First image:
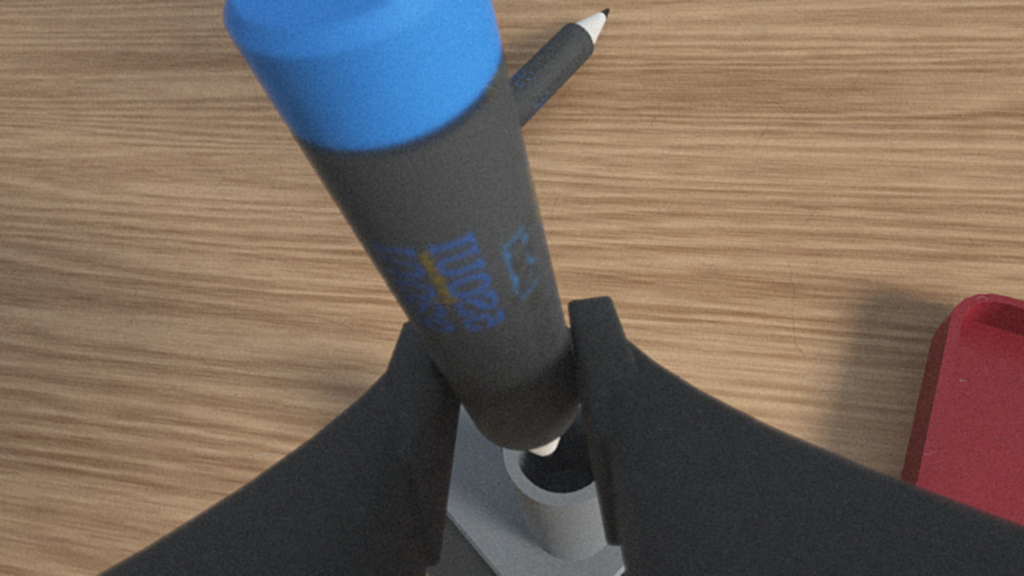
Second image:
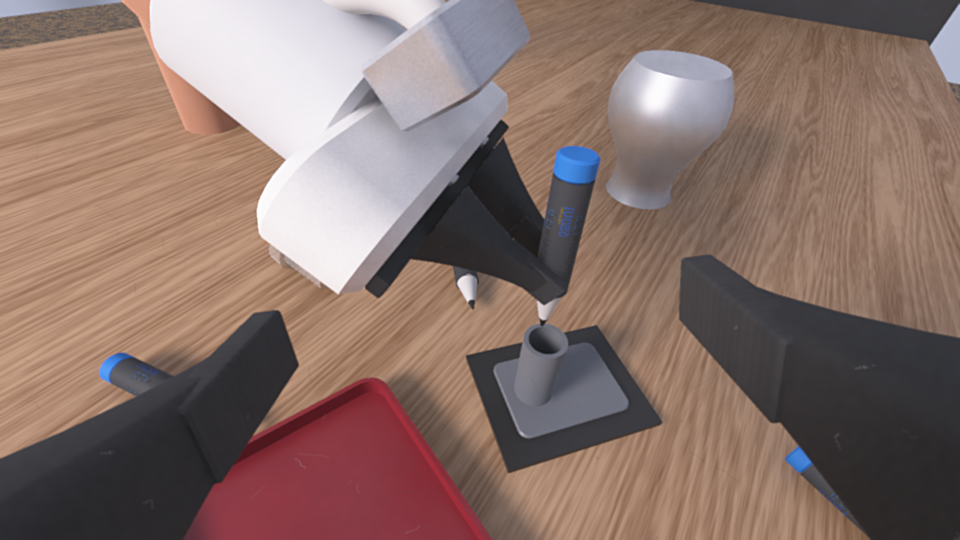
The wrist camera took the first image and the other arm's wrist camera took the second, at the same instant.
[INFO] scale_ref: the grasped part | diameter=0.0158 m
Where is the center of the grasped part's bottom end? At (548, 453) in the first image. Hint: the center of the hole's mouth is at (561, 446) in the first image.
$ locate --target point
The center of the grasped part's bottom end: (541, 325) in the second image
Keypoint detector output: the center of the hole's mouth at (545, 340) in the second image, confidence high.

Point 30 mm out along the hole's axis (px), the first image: (550, 369)
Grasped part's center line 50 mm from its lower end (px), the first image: (483, 297)
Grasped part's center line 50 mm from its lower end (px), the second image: (560, 239)
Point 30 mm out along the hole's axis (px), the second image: (556, 297)
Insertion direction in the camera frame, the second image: [-0.06, 0.74, 0.67]
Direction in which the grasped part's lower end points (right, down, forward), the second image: [-0.07, 0.79, 0.61]
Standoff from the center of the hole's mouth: 6.8 mm
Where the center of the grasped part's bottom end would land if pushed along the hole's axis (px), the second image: (539, 334)
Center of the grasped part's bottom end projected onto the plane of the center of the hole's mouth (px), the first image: (550, 467)
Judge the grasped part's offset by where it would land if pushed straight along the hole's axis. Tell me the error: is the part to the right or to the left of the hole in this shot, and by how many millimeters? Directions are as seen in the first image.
To the left, 2.5 millimeters
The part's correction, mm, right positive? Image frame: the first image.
2.5 mm
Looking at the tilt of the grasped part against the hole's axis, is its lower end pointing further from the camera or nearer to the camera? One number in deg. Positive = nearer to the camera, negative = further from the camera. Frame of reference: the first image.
-1
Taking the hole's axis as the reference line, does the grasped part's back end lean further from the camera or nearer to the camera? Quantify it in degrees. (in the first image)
Nearer, 1°
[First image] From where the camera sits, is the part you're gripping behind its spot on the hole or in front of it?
In front
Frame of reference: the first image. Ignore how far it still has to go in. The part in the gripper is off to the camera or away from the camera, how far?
To the camera, 3.5 mm.
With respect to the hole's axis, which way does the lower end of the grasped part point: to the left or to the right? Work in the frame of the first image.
Right
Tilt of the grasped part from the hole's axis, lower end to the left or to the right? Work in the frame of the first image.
Right
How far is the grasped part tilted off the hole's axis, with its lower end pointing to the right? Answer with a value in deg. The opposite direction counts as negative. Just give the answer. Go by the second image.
1
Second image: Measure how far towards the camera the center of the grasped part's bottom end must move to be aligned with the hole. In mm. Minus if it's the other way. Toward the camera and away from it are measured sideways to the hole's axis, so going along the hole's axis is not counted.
2.5
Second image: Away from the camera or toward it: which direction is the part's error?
Away from the camera.
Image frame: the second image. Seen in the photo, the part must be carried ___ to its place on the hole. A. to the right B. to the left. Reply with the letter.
A
